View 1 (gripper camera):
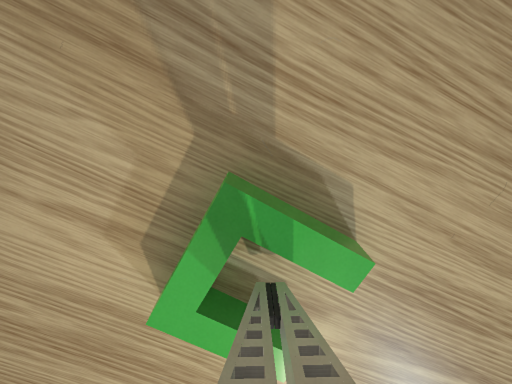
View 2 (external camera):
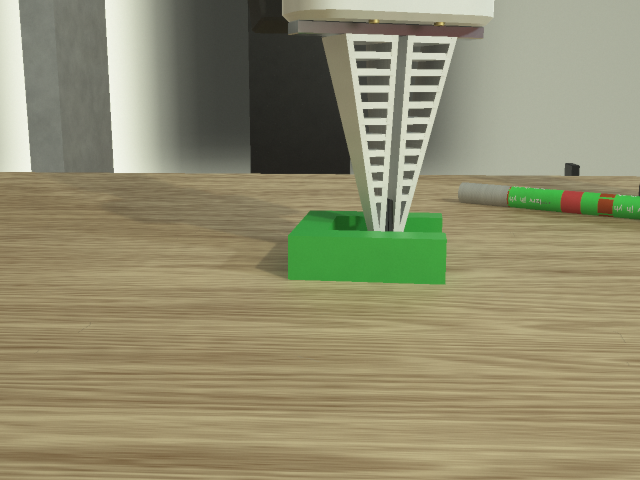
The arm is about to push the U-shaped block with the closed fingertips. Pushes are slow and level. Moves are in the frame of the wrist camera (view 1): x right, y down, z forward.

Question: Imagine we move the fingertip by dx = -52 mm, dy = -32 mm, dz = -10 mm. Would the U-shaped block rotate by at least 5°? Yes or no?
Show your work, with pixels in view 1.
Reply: The push goes from (270, 287) to (154, 224).
In view 1, it goes mostly left.
The center of mass is at (245, 274).
The push's line passes through the center of mass.
Pushing left, through the center of mass, slides it with almost no turn.
Answer: No
